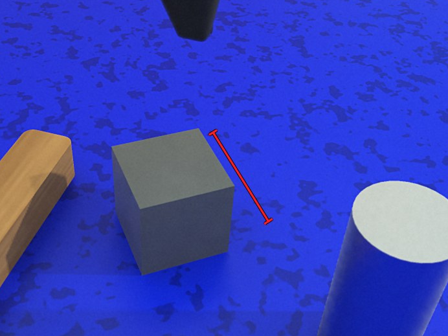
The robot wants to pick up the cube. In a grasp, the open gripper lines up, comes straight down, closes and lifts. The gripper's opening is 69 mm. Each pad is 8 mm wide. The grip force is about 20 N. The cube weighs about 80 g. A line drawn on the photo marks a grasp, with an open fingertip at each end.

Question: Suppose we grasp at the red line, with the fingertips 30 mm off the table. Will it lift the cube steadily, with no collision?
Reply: No
